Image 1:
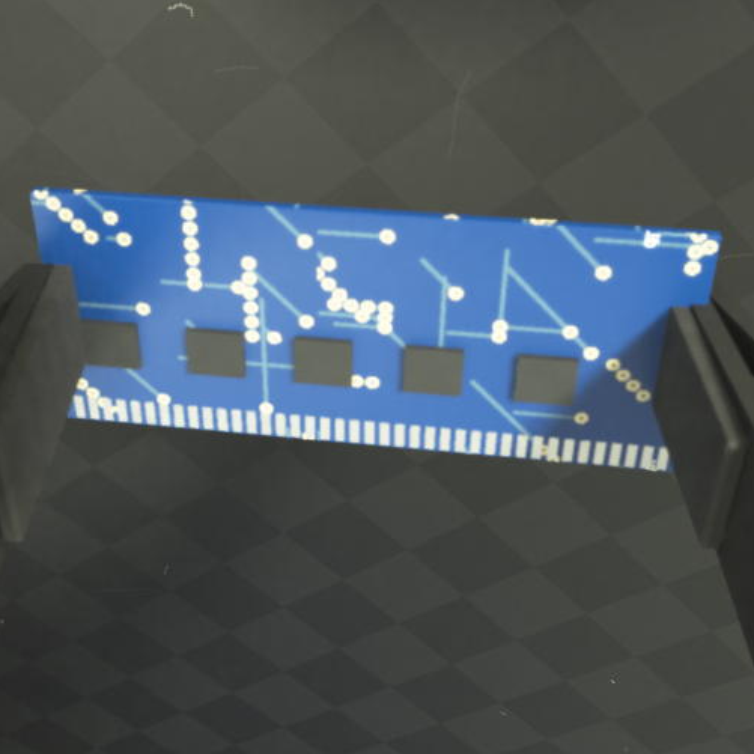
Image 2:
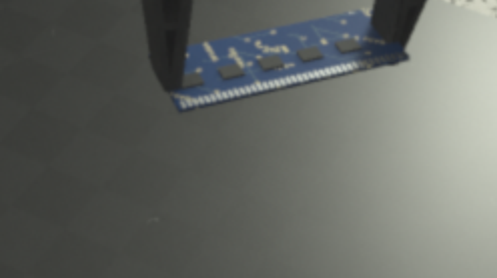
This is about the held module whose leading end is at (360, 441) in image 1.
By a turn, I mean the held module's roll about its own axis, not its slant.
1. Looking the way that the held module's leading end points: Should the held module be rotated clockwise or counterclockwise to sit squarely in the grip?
Counterclockwise

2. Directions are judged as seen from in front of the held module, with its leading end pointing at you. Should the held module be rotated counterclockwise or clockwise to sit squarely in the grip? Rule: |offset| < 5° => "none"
Clockwise

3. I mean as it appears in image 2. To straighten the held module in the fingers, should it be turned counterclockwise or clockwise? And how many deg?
Clockwise, 7°

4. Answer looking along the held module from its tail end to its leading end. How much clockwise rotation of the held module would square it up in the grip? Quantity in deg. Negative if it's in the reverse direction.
-7
